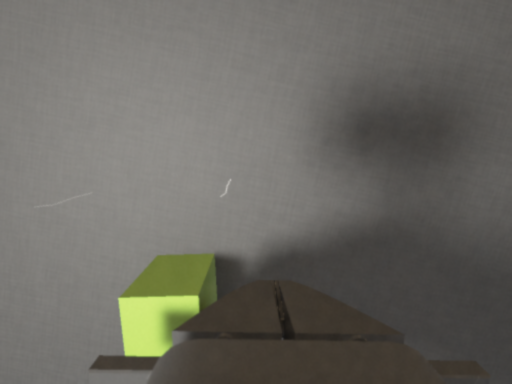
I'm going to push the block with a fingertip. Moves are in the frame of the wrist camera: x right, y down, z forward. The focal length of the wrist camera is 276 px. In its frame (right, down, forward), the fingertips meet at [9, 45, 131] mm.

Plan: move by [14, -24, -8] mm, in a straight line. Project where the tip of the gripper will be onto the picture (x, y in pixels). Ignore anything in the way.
[305, 237]

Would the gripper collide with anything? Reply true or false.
false
